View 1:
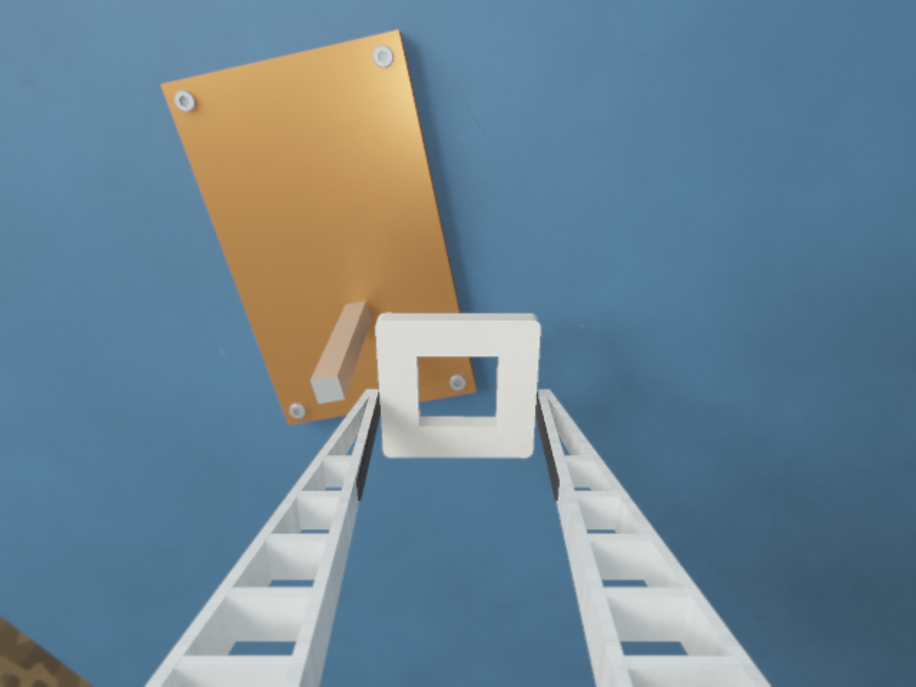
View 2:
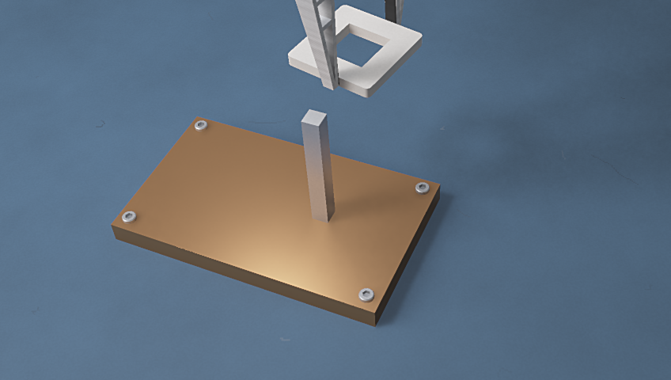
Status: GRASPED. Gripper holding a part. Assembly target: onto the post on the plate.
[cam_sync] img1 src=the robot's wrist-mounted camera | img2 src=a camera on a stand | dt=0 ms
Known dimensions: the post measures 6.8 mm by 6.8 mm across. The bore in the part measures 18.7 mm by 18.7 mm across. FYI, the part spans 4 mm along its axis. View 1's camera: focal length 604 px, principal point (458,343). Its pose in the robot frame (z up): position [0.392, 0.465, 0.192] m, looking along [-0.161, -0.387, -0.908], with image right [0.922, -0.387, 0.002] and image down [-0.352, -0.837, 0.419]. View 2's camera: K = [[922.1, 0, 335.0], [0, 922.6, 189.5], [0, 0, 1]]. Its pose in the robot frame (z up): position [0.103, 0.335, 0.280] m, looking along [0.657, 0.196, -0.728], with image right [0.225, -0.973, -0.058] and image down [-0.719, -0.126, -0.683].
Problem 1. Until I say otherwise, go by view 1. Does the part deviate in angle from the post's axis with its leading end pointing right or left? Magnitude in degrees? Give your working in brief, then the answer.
Leading end at (458,383)
10 mm back along its center line: (457,405)
If it were straight, that would be at (458,404)
The difference has a component of 0.3 px left
At about 4.45 px/mm, that's 0.3 / 4.45 = 0.1 mm
Its tail end leans asin(0.1 / 10) = 1° that way, so its leading end points right
Answer: Right, 1°
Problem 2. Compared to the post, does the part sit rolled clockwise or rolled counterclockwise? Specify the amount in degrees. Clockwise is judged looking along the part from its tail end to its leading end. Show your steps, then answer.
Across its leading end, its midline runs from (381,383) to (534,383)
Matched to the post, that would run from (384,396) to (533,370)
So it's rolled about 11° clockwise
Answer: Clockwise, 11°
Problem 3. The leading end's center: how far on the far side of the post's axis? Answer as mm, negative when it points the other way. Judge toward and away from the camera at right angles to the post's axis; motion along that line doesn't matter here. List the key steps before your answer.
View 1: leading end at (458,383), post at (327,389)
View 2: leading end at (355,54), post at (313,117)
Let g be the gap along the axis, d the offset away from view 1's camera, and s the offset to the right in view 1
s ≈ 30.6 mm
In view 1 it looks -12.0 mm out along the axis: 0.52 g + 0.84 d - 0.16 s = -12.0
In view 2 it looks 21.7 mm out along the axis: 0.74 g - 0.54 d + 0.4 s = 21.7
Solving: g = 4.6 mm, d = -11.3 mm
Answer: -11.3
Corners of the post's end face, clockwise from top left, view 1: (310,380), (337,375), (344,399), (318,403)
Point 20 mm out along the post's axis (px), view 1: (309,434)
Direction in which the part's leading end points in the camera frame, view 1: [0.00, -0.42, 0.91]
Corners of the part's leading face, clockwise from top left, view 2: (287,64), (344,13), (423,44), (368,99)
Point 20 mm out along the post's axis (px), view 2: (309,73)
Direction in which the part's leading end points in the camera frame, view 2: [0.06, 0.68, 0.73]
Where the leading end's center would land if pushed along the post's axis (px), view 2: (356,63)
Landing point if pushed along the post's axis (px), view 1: (458,374)
